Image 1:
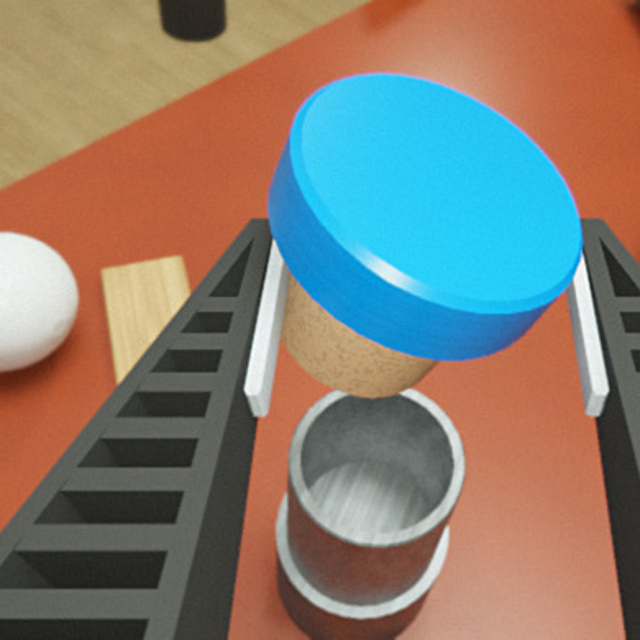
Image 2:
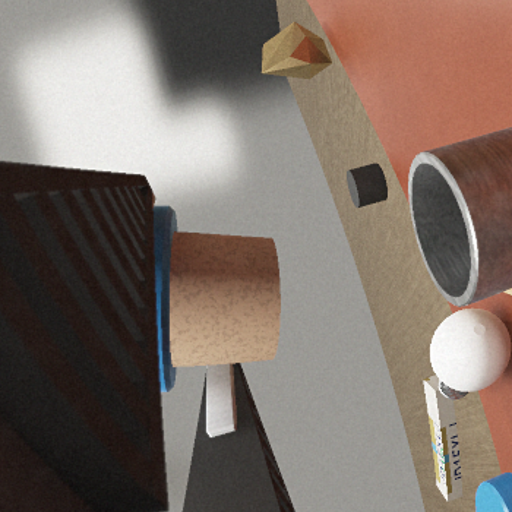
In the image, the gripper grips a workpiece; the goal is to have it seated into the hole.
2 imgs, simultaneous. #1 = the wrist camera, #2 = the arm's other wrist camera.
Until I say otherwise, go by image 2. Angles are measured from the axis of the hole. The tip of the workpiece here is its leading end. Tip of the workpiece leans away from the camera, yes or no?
Yes

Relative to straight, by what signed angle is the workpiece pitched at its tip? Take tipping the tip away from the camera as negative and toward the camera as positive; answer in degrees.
-8°

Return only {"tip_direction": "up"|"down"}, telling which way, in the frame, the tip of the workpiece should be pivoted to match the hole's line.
{"tip_direction": "up"}

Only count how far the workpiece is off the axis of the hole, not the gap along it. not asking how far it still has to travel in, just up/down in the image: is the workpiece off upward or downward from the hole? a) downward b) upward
a

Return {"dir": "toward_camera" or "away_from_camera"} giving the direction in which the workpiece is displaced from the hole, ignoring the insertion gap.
{"dir": "away_from_camera"}

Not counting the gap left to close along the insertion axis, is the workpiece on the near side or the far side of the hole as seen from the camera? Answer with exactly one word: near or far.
far

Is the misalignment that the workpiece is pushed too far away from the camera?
Yes
